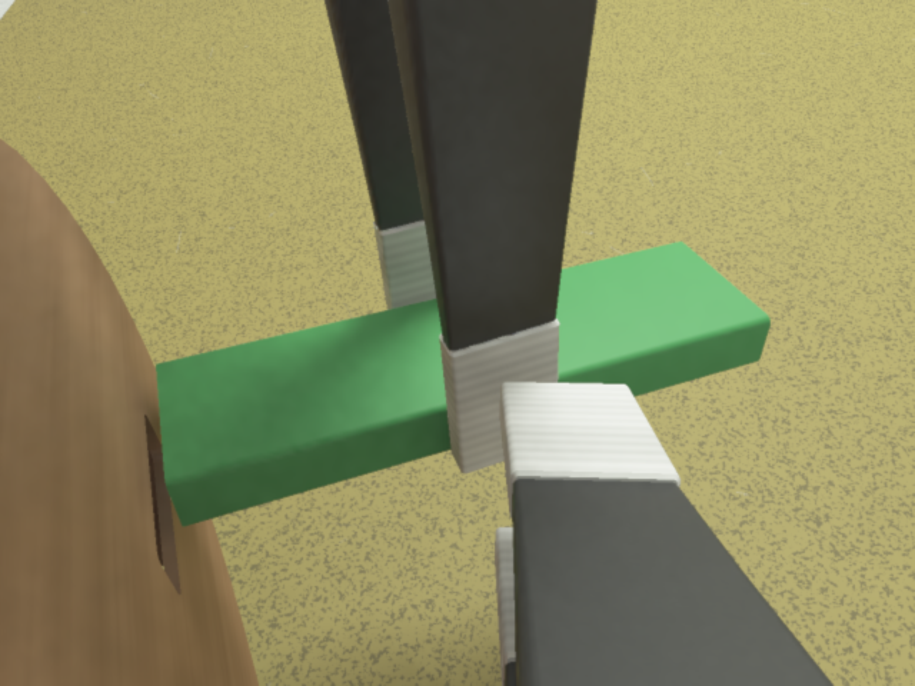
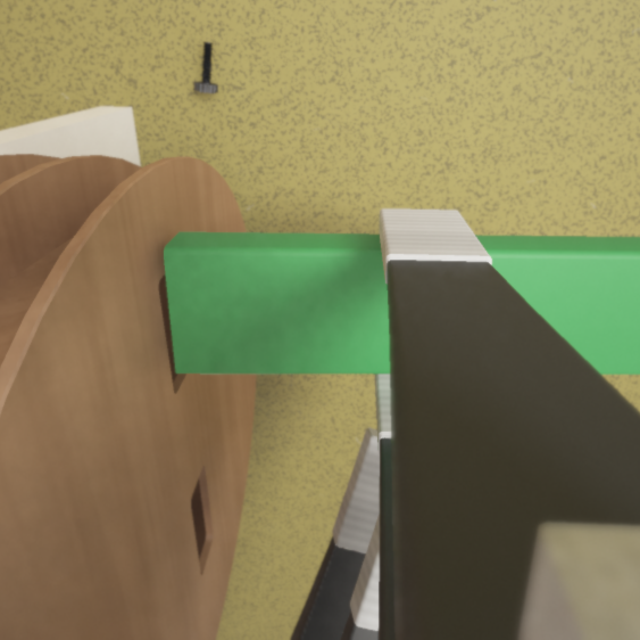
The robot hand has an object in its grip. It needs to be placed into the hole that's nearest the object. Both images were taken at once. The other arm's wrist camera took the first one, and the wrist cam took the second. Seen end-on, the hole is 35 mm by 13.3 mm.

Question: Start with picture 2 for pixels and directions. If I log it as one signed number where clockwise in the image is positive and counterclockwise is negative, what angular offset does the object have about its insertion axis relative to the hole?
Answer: 3°
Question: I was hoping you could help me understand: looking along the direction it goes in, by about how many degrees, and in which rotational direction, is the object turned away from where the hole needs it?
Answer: 3° clockwise
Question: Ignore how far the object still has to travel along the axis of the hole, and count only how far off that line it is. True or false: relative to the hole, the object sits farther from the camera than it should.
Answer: False
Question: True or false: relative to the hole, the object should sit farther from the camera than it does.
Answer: True
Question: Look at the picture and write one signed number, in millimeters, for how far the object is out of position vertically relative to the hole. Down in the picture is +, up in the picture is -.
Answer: -6.4 mm
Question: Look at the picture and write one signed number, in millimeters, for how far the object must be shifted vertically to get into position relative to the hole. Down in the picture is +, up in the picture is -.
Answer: +6.4 mm
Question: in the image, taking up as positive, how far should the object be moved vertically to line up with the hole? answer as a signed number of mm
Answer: -6.4 mm
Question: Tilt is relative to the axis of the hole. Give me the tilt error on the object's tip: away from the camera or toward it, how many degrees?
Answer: Toward the camera, 3°
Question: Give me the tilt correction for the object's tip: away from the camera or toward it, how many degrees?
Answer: Away from the camera, 3°
